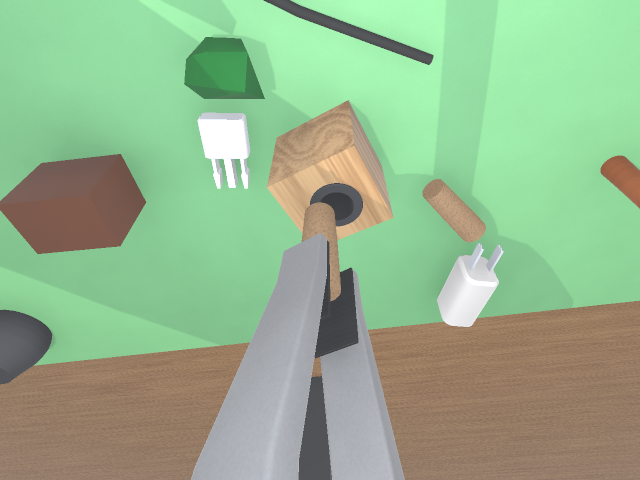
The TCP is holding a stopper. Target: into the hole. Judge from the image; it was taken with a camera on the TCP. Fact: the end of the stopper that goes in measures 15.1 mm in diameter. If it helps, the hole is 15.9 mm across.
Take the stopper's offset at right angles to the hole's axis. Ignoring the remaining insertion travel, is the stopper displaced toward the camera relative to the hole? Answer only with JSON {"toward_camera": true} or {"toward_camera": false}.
{"toward_camera": false}
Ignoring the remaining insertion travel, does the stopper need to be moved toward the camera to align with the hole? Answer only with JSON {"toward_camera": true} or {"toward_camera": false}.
{"toward_camera": true}
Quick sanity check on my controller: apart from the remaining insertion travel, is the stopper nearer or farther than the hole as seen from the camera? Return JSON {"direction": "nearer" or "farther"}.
{"direction": "farther"}
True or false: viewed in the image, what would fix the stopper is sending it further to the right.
True
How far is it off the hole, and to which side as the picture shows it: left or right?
8 mm to the left
